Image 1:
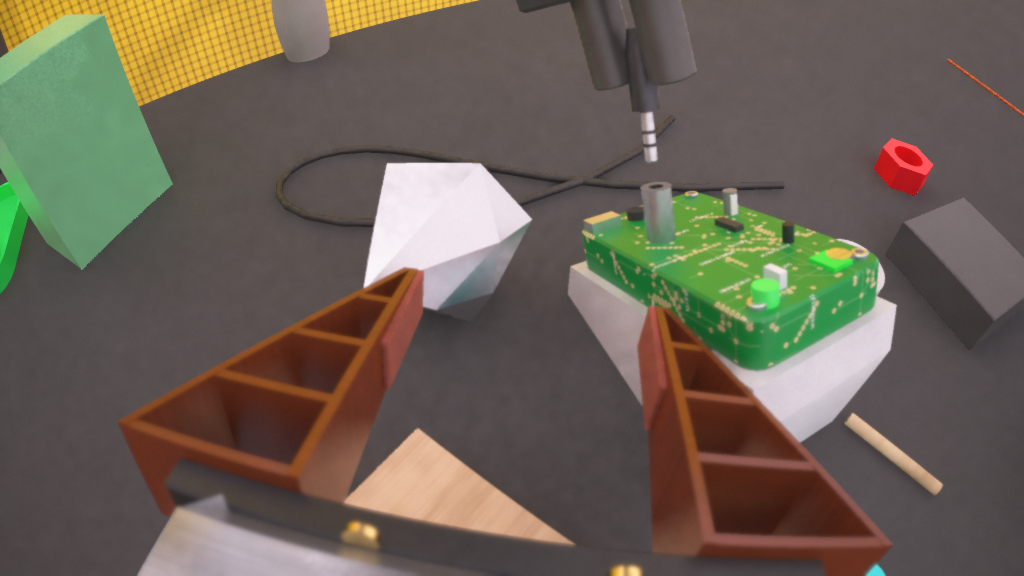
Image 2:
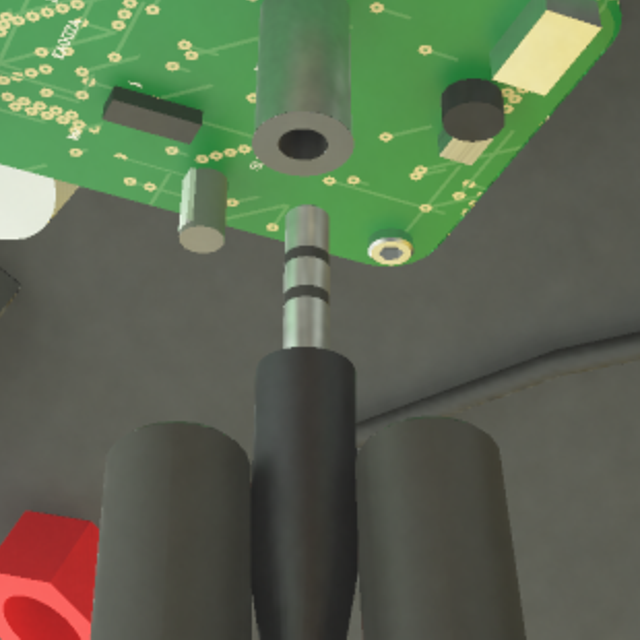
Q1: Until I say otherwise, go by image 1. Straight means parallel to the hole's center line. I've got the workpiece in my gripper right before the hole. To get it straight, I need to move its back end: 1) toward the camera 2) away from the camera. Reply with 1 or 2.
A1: 1

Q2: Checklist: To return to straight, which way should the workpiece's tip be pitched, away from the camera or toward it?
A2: The tip should be pitched 2° away from the camera.
